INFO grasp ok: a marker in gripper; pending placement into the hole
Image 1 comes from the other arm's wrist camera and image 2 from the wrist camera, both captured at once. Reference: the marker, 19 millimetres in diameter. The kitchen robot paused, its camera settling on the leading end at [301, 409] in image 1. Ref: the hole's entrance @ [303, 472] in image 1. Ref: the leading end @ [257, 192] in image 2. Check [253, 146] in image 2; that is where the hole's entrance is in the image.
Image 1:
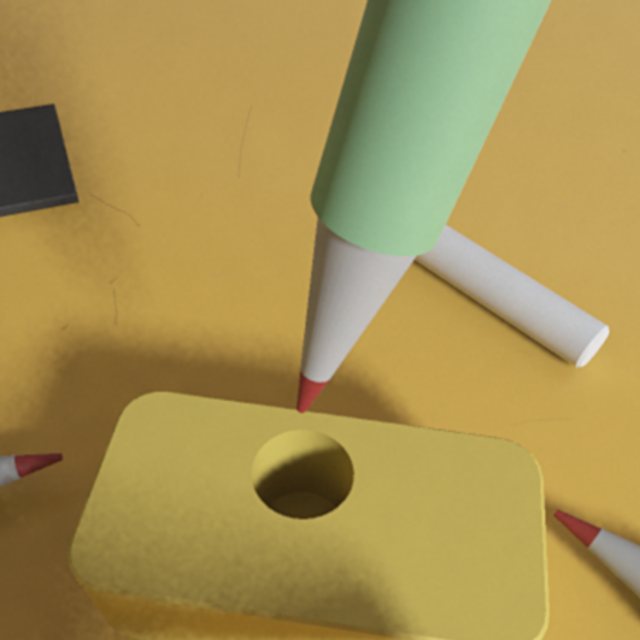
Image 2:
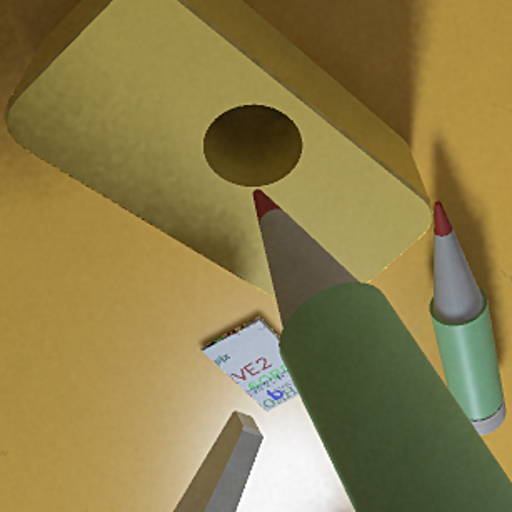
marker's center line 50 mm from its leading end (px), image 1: [397, 157]
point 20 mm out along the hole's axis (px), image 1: [304, 418]
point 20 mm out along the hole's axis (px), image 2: [255, 196]
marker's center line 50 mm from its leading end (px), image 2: [356, 365]
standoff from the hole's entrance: 21.1 mm
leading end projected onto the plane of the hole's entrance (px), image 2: [254, 141]
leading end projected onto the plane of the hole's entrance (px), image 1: [300, 467]

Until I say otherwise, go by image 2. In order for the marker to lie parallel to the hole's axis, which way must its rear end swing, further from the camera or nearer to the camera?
nearer

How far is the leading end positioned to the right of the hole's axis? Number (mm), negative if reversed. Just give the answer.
0.3

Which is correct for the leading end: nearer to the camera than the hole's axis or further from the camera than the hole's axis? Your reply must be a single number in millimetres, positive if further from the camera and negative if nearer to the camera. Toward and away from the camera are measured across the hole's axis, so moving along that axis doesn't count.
-1.5
